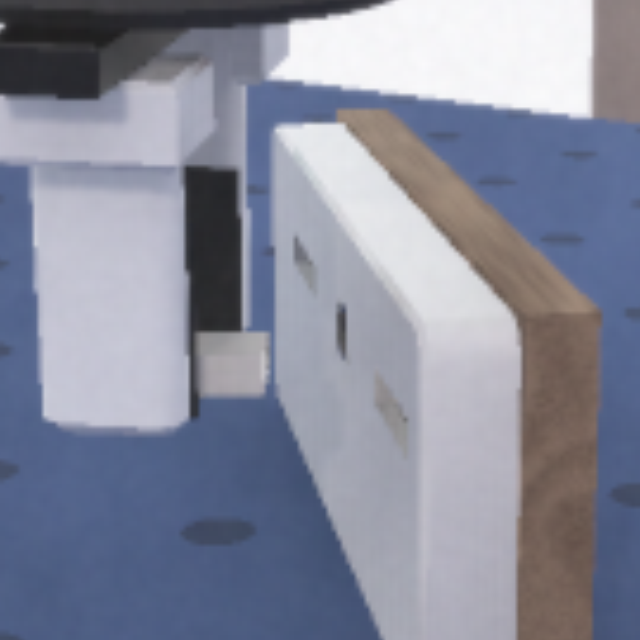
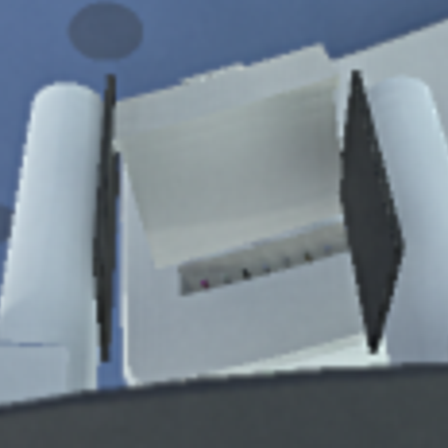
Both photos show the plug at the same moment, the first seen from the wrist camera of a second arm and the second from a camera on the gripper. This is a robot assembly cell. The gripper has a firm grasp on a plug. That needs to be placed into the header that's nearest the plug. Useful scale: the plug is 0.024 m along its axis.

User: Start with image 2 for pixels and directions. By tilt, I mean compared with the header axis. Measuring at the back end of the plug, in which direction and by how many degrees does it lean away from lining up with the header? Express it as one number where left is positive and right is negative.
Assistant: -9°
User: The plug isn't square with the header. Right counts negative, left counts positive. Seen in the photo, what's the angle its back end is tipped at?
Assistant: -9°
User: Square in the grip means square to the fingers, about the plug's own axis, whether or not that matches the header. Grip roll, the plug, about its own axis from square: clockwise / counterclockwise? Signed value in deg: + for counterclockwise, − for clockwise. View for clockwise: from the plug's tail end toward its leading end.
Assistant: 12
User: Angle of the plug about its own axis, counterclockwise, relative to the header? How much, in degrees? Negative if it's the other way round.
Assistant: 9
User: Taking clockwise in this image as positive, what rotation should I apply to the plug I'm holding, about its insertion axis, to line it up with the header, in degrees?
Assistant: +9°
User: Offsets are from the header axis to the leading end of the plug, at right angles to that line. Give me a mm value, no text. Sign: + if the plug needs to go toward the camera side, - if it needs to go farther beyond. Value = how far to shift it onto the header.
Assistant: -7.9
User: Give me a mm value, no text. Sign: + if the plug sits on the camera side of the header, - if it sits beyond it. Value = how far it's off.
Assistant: 7.9
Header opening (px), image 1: (390, 411)
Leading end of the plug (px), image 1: (267, 362)
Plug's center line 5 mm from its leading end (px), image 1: (230, 363)
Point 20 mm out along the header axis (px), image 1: (246, 421)
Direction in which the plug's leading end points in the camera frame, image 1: [0.99, -0.01, 0.15]
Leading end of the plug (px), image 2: (246, 227)
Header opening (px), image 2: (262, 260)
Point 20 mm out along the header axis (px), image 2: (220, 172)
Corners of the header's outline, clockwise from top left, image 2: (178, 266), (342, 220), (350, 250), (180, 296)
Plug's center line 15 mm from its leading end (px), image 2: (230, 146)
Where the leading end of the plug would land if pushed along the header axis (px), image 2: (281, 298)
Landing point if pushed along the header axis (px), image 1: (388, 355)
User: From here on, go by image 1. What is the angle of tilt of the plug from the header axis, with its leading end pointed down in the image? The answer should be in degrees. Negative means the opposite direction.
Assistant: 3
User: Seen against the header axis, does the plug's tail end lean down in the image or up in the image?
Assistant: Up
